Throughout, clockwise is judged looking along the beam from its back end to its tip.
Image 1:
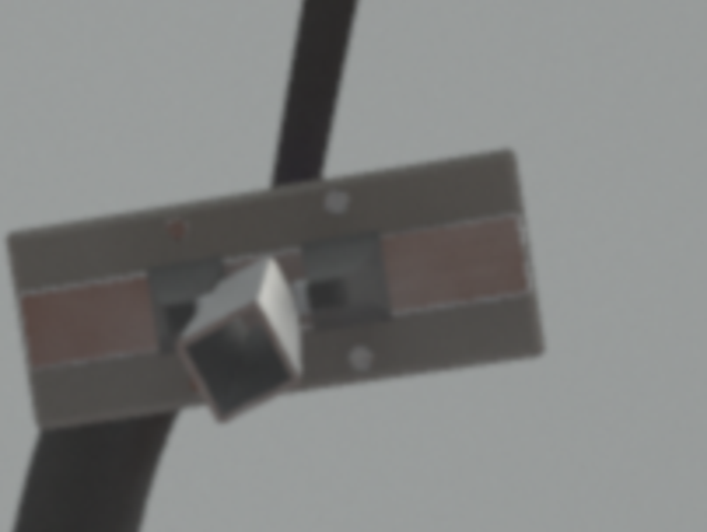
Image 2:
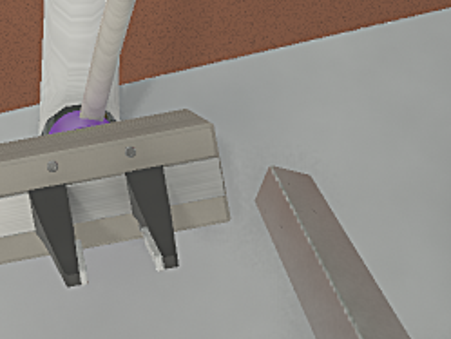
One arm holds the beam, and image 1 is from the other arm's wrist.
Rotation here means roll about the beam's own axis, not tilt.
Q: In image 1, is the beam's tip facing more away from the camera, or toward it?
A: Toward
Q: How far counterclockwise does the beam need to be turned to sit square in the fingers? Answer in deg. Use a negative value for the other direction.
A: 19
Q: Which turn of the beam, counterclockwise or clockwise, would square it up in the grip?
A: Counterclockwise
